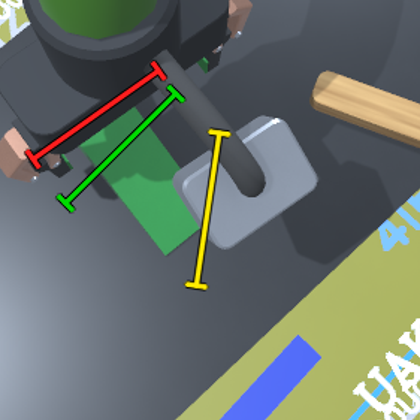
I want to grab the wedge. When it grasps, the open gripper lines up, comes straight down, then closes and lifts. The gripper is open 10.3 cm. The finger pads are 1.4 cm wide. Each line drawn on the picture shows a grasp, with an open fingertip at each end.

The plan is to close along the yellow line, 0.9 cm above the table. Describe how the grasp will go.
A finger catches its edge, and pushes it aside.
